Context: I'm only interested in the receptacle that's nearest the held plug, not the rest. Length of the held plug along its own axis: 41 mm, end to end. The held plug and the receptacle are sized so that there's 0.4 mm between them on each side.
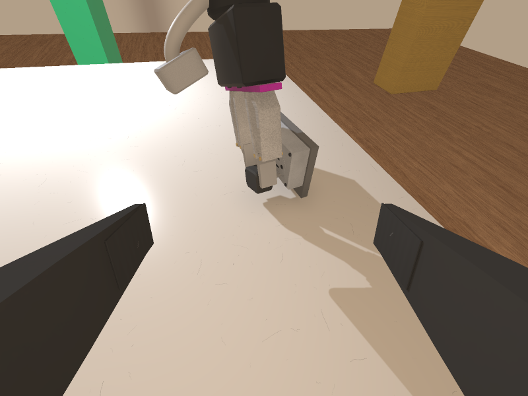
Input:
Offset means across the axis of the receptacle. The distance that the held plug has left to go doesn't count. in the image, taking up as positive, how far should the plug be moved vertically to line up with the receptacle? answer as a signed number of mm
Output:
+11.0 mm

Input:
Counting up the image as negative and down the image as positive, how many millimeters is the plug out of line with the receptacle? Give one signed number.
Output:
+11.0 mm

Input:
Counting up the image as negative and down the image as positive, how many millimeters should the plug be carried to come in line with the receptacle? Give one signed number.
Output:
-11.0 mm
